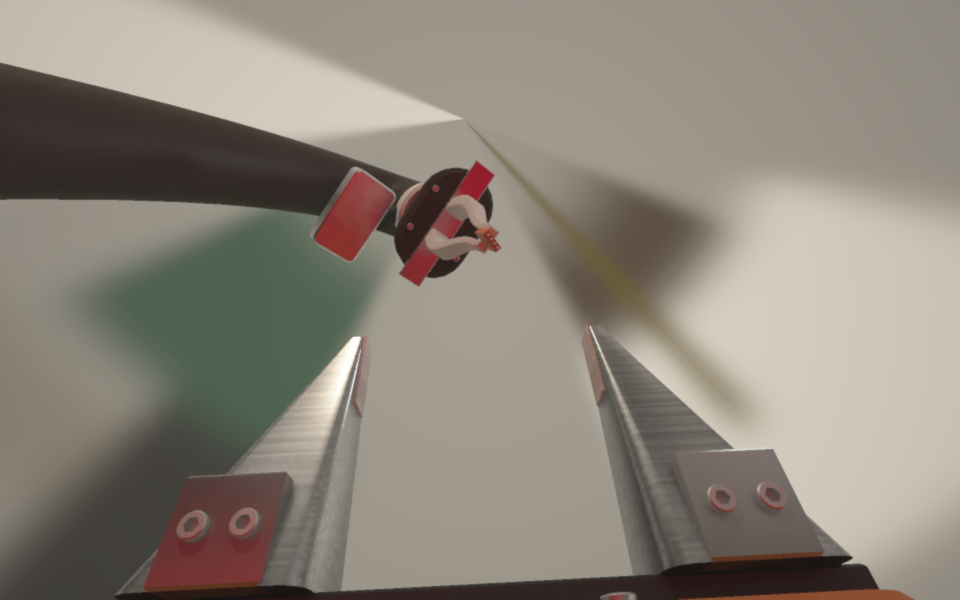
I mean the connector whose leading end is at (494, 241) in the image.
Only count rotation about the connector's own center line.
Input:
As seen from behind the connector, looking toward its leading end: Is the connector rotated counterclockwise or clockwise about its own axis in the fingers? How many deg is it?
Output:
19 degrees counterclockwise
